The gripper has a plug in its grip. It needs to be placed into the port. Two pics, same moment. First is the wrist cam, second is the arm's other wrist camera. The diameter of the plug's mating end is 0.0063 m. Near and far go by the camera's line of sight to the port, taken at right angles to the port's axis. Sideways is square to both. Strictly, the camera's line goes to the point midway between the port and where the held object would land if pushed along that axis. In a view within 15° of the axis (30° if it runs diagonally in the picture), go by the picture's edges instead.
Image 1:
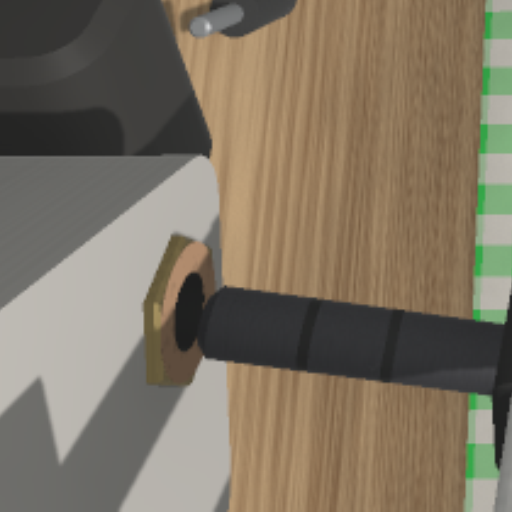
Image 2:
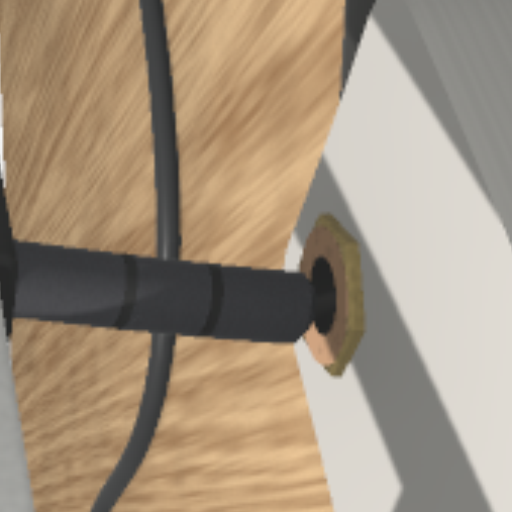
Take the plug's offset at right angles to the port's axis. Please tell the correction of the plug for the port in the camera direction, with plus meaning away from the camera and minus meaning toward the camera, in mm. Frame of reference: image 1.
+1.1 mm
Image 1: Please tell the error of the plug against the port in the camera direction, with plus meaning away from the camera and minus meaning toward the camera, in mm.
-1.1 mm
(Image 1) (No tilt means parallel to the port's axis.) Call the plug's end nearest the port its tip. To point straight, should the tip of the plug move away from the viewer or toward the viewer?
away
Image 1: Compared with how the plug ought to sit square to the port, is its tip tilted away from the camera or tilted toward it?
Toward it
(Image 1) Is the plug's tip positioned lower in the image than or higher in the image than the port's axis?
Lower
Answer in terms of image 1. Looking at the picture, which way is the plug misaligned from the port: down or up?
Down
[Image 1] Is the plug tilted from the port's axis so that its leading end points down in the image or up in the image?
Up
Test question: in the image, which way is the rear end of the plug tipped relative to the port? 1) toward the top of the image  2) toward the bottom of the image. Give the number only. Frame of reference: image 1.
2
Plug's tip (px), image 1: (205, 320)
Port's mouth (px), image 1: (189, 311)
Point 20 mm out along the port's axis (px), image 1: (406, 309)
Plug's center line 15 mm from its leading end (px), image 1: (371, 342)
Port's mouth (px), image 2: (322, 295)
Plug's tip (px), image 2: (304, 308)
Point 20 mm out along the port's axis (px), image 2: (97, 312)
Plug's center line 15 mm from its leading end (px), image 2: (141, 293)
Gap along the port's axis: 2.0 mm
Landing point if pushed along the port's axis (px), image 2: (327, 306)
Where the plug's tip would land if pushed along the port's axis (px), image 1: (183, 320)
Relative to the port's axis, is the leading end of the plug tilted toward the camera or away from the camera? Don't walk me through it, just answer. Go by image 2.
Away
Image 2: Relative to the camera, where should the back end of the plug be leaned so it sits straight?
Away from the camera
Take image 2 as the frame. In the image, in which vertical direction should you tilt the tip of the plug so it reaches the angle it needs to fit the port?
Up
